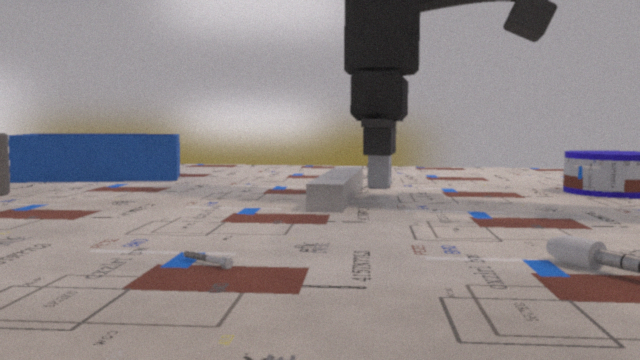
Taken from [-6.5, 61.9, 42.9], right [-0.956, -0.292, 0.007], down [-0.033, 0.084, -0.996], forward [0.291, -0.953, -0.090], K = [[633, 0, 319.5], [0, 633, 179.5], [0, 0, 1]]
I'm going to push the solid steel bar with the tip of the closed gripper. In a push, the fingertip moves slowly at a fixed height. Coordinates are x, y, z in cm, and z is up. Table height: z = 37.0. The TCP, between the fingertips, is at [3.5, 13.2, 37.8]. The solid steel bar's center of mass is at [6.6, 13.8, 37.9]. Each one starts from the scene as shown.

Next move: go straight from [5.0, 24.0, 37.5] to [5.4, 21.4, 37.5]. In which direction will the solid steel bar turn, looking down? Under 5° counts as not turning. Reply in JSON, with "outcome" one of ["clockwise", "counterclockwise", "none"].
{"outcome": "none"}

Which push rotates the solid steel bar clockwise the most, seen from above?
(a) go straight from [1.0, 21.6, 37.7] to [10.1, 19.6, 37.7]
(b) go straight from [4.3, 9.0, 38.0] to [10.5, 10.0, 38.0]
(a)

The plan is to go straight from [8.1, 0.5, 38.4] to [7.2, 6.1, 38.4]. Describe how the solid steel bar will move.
It slides along with almost no turn.
